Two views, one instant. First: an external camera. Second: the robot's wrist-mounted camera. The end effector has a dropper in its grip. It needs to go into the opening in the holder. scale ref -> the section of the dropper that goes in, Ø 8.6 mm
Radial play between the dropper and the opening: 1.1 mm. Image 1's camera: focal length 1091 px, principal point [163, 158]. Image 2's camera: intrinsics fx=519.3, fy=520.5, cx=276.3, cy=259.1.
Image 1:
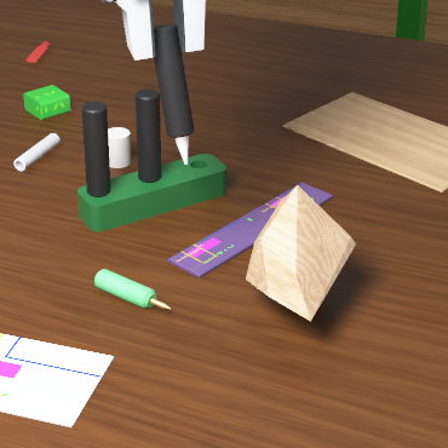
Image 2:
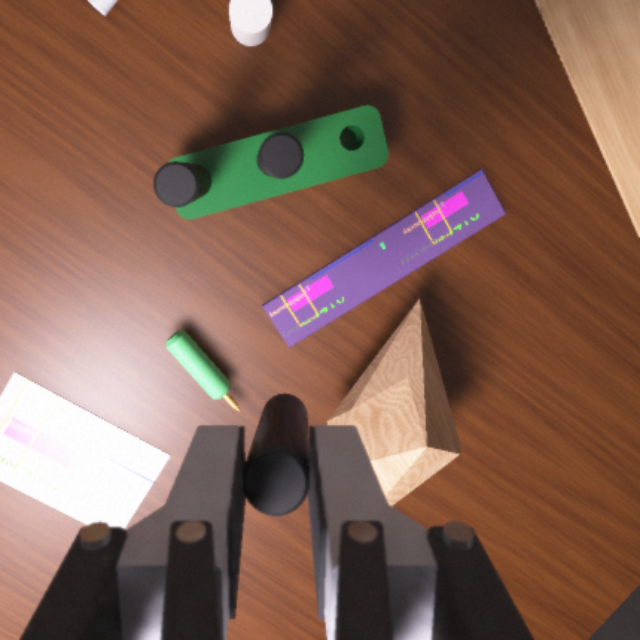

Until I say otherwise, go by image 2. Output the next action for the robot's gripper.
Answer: Swing the dropper's tail end 6 degrees right and 13 degrees down in the image, pivoting on its tip. Shift the dropper 32 mm right and 95 mm up in the image. Then guide it straight in.
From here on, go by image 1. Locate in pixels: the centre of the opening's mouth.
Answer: [198, 164]
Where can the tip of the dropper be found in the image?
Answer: [186, 164]
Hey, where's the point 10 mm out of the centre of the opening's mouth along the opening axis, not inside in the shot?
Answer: [198, 150]
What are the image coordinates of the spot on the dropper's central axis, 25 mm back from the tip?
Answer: [178, 118]
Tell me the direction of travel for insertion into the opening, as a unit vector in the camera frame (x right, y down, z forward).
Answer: [0.02, 0.88, 0.47]
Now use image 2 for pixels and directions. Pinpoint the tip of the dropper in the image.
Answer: [286, 404]
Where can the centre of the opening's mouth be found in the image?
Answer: [352, 137]
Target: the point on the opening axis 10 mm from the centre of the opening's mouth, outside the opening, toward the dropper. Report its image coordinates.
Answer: [356, 136]
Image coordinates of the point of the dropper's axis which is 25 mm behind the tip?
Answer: [284, 422]
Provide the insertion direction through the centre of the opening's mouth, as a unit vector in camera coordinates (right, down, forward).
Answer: [-0.05, -0.17, 0.98]
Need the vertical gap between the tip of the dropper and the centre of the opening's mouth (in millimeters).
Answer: 54
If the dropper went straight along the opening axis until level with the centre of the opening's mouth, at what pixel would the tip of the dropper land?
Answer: [278, 351]
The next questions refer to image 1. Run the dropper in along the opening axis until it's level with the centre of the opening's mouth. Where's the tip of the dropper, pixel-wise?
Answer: [187, 250]
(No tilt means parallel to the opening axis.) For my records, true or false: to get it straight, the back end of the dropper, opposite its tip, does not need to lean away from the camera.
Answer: True
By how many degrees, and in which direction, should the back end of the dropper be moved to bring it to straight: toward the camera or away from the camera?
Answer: 11°, toward the camera
